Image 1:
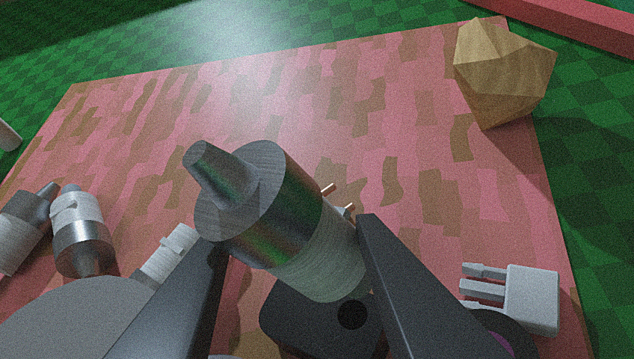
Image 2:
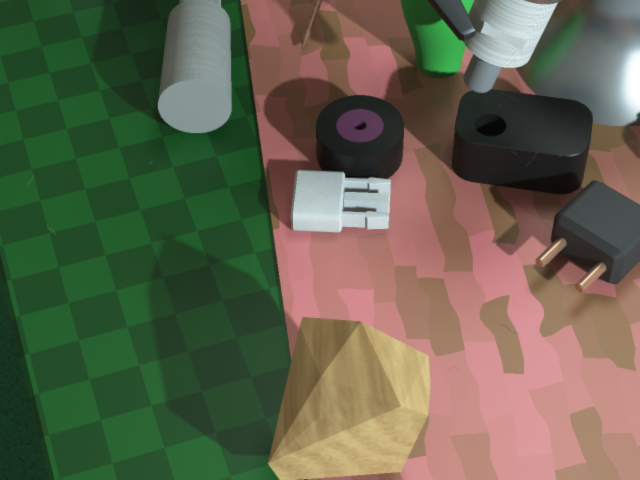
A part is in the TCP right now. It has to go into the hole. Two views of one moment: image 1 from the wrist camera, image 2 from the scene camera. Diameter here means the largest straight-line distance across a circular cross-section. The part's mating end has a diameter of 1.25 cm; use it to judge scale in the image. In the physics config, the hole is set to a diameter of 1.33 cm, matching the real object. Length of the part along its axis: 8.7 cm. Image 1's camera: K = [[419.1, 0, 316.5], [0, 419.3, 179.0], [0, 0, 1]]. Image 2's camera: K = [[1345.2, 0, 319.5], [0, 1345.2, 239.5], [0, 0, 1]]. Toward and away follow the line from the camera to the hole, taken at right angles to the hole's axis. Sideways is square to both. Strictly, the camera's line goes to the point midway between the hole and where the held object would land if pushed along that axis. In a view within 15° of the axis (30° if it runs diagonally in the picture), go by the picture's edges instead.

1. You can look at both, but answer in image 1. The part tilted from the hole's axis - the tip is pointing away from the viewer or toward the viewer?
toward

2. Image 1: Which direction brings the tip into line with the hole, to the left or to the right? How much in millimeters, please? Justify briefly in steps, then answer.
Tip at x=359, y=284, hole at x=352, y=314
Gap along the axis ≈ 26.6 mm
Pushed straight in, it lands at x=371, y=310
Its miss has a component of 18.9 px to the right
Scale that way ≈ 2.33 px/mm
Offset = 18.9 / 2.33 = 8.1 mm
Final answer: left, 8.1 mm
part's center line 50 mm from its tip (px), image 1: x=282, y=222
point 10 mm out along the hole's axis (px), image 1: x=347, y=305
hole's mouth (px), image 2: x=490, y=125
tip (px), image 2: x=476, y=83
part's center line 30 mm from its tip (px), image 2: x=504, y=24
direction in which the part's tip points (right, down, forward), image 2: [-0.27, 0.67, 0.69]
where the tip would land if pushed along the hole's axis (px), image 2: x=472, y=130

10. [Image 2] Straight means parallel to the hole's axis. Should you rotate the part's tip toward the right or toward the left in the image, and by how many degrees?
Toward the right, 16°

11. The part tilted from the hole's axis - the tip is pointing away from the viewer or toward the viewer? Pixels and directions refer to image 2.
toward

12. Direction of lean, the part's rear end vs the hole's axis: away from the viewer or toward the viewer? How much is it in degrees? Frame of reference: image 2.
away, 7 deg
